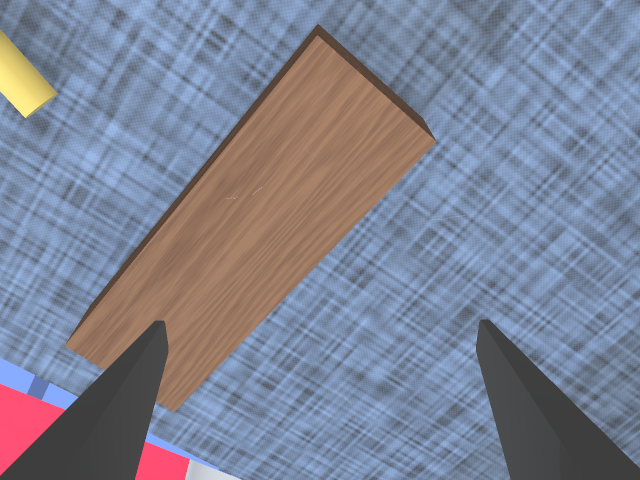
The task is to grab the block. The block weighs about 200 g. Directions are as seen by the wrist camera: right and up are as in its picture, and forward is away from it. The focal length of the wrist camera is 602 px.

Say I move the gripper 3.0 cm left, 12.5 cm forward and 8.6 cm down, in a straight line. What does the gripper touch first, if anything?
Nothing

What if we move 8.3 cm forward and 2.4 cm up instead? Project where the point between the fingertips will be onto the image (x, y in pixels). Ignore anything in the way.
(321, 238)

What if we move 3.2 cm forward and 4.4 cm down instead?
(320, 460)

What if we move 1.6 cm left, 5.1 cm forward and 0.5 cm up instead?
(273, 297)

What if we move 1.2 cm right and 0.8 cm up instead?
(367, 302)
